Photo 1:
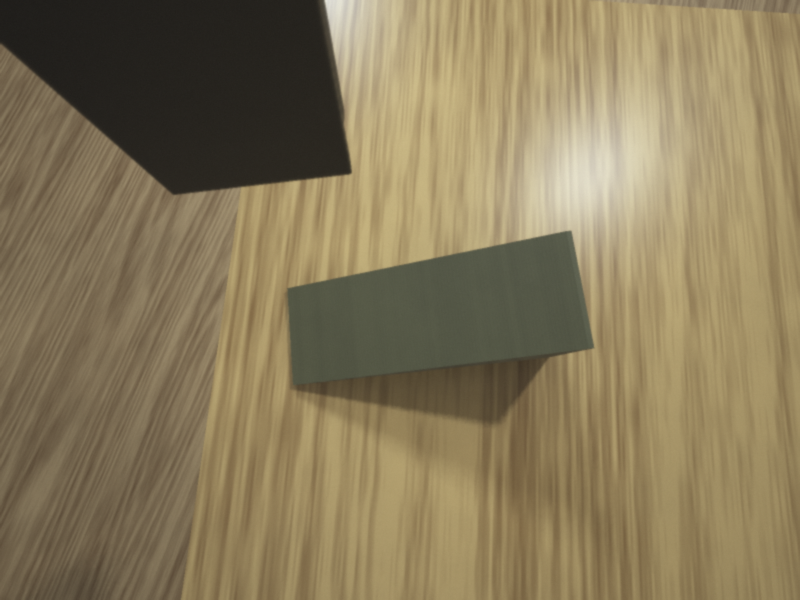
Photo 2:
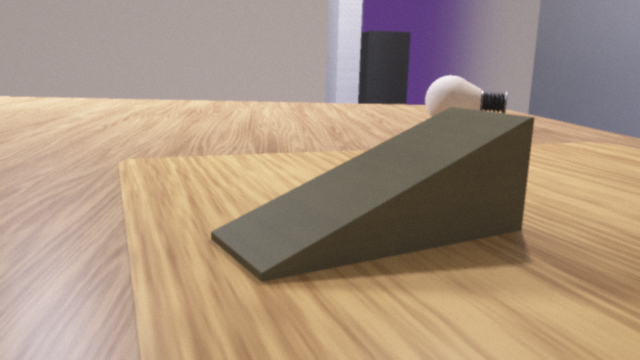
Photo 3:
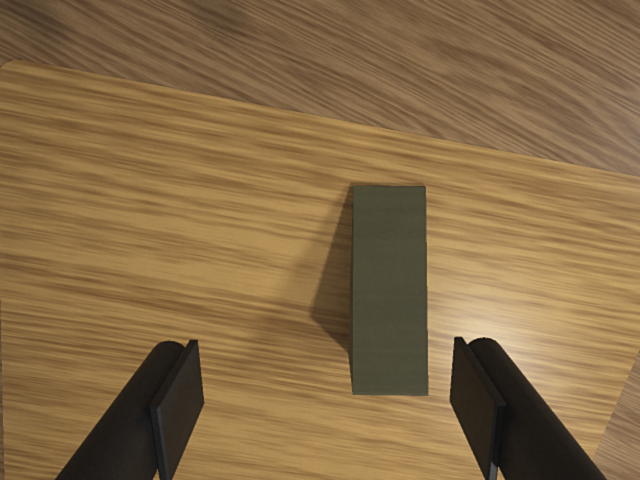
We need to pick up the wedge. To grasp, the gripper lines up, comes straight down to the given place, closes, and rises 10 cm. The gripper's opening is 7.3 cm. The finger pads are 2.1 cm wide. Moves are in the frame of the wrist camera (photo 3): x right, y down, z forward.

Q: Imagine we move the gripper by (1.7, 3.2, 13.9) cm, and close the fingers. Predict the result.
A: A finger hits the wedge on the way in.

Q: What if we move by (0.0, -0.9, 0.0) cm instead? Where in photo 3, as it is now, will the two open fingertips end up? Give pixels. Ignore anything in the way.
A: (201, 340) and (451, 337)

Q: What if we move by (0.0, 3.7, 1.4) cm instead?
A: (213, 471) and (436, 469)

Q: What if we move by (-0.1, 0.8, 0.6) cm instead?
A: (204, 390) and (442, 388)

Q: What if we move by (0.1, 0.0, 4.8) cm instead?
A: (236, 334) and (415, 332)

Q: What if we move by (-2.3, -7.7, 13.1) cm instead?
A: (224, 177) and (346, 175)

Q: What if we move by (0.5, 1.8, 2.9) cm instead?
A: (239, 395) and (440, 393)
